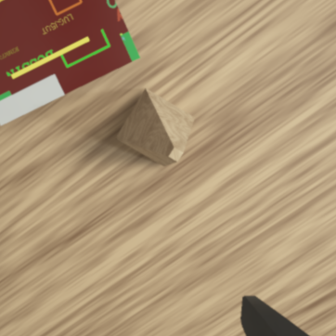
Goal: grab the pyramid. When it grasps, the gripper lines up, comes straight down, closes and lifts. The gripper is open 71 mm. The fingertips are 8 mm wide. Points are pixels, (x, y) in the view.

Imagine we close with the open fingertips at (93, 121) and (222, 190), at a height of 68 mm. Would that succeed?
Yes
